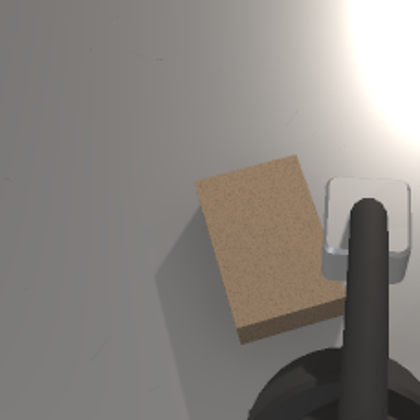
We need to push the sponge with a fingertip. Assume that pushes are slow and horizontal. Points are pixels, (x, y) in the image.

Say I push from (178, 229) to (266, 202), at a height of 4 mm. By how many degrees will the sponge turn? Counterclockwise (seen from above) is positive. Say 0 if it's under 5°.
-39
